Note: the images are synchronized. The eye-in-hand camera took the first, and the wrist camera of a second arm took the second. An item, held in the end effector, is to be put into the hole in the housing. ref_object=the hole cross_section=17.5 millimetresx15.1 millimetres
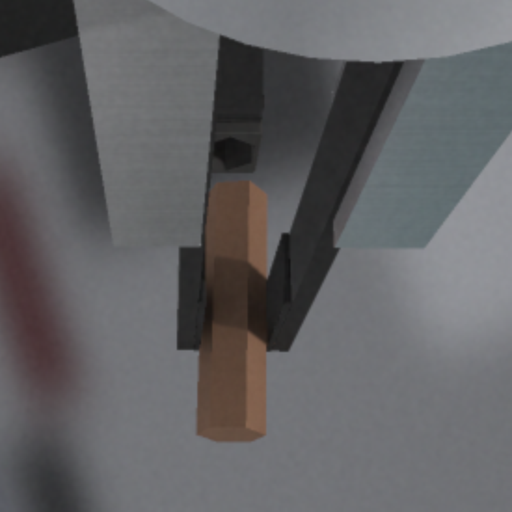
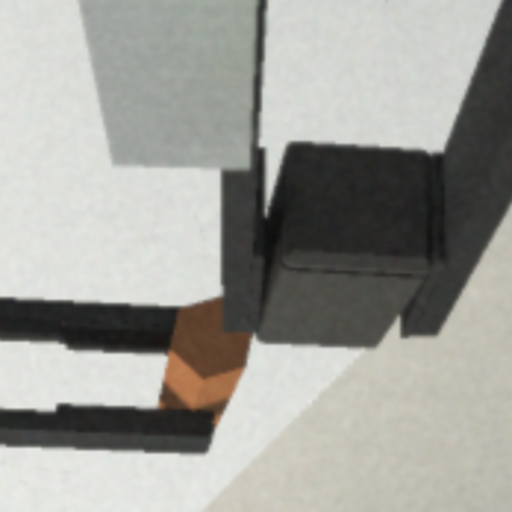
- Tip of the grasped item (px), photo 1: (235, 196)
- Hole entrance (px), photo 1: (227, 154)
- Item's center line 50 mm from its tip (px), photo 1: (232, 372)
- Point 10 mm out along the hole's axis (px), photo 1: (228, 183)
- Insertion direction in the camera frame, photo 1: [0.03, -0.95, 0.30]
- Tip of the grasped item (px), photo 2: (212, 337)
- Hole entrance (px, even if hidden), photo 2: (317, 294)
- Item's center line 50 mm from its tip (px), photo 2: (191, 398)
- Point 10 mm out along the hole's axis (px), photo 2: (308, 314)
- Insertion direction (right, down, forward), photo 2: [0.09, -0.29, -0.95]
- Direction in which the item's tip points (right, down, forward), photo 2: [0.11, -0.26, -0.96]
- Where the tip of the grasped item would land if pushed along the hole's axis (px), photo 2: (223, 292)
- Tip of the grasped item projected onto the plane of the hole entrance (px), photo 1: (234, 121)

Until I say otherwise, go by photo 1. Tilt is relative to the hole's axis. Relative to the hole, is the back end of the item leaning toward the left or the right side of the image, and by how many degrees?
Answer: Toward the left side, 2 degrees

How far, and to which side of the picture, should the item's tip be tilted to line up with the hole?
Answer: 2° to the left

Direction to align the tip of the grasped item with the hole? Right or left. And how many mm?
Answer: Left, 2 mm

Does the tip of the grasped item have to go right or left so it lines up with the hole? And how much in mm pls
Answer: Left, 2 mm

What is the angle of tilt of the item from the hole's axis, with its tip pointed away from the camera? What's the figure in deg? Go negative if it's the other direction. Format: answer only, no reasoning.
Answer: 1

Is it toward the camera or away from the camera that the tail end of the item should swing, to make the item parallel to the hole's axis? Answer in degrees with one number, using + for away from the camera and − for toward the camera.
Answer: 1

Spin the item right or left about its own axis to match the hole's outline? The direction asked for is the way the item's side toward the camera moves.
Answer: Left

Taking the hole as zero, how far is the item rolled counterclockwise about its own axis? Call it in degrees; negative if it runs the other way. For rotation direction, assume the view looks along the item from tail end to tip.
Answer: -20

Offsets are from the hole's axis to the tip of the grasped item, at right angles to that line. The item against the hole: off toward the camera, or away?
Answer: toward the camera

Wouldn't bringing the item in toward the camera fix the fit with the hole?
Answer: No
